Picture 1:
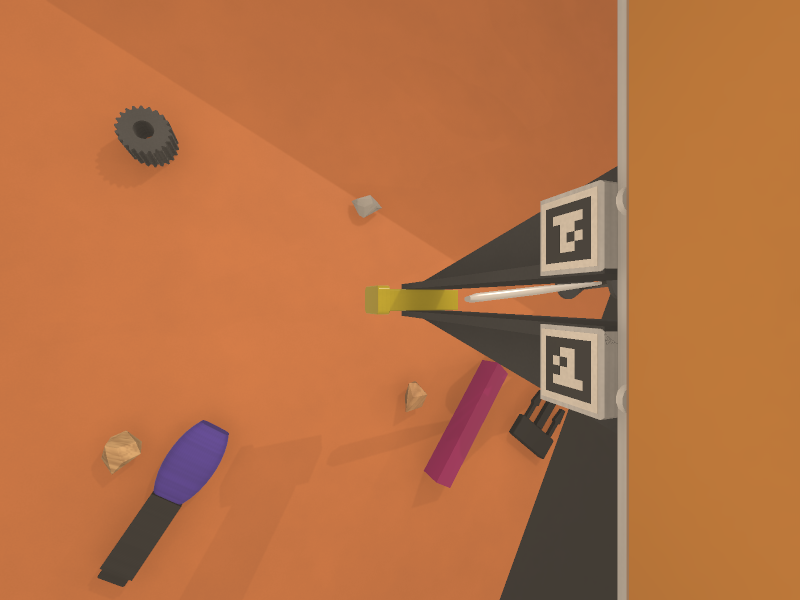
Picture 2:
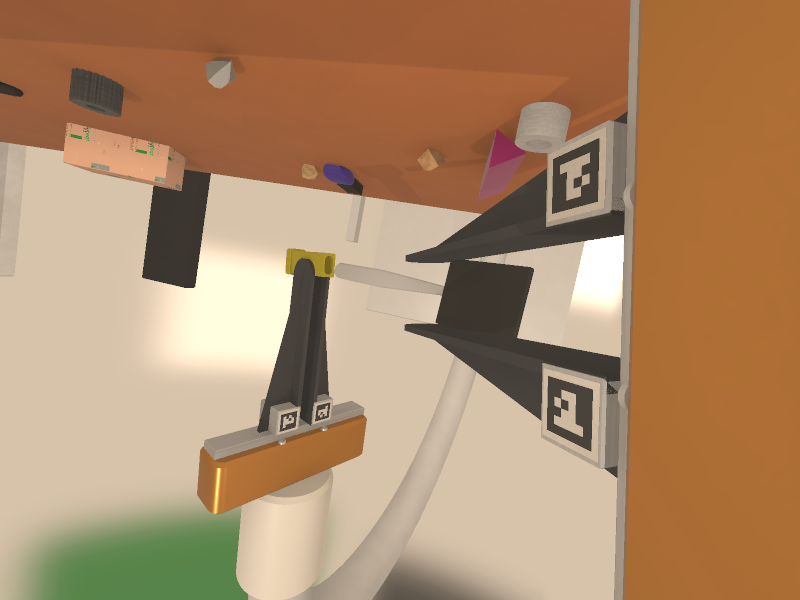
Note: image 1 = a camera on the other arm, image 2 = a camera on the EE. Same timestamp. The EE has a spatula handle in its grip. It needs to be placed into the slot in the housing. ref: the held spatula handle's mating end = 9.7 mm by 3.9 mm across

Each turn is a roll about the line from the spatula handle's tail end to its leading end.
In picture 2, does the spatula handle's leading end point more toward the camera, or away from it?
Away

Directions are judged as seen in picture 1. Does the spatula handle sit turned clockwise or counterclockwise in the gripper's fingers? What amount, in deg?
10° counterclockwise
